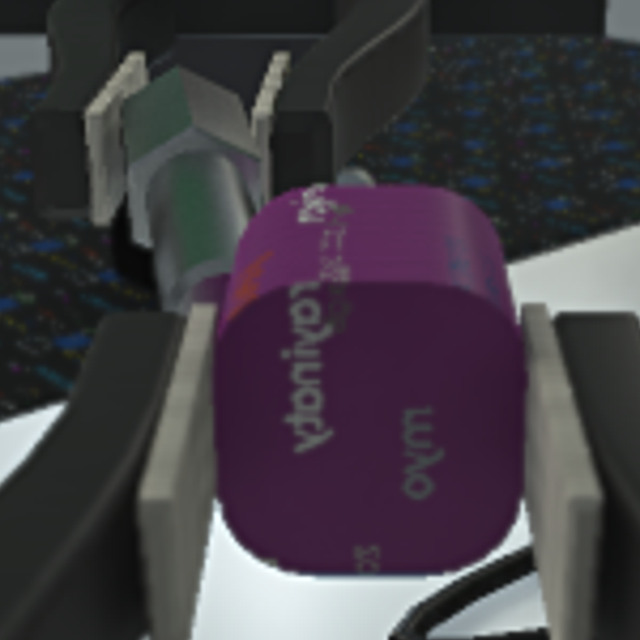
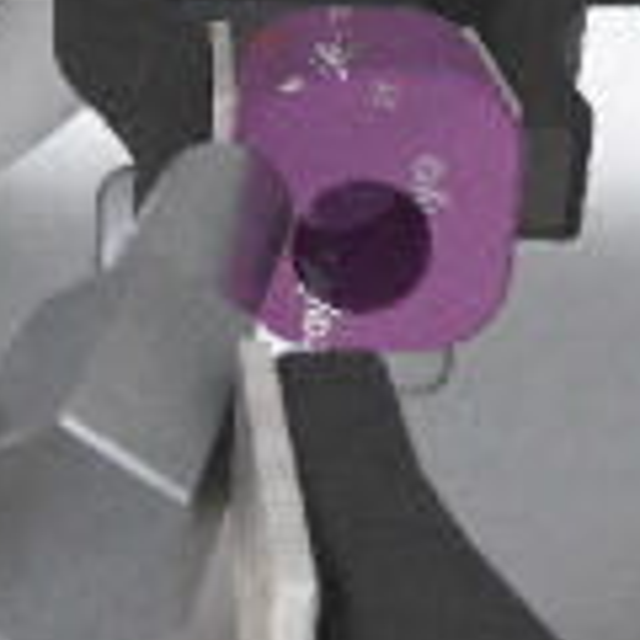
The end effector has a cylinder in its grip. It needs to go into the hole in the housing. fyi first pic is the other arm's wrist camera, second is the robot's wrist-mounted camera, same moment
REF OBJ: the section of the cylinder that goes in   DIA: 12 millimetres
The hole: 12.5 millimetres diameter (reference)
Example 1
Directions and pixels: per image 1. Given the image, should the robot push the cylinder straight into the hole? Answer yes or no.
No. Swing the cylinder's rear end 11° right, pivoting on its tip. Move the cylinder 12 mm right and 6 mm closer to the camera. Then push it straight in.
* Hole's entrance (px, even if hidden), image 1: x=354, y=287
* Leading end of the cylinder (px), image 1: x=226, y=320
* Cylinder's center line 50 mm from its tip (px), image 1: x=186, y=156
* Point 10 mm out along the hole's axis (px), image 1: x=355, y=250
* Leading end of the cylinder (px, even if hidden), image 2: x=225, y=204
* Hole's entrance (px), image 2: x=361, y=247
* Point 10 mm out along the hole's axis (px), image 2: x=371, y=287
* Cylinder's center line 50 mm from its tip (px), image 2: x=97, y=469
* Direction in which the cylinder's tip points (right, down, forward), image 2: [0.24, -0.44, 0.87]
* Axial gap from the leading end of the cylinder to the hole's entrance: 4 mm
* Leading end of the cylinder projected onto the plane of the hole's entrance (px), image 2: x=224, y=191
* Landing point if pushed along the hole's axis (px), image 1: x=223, y=335
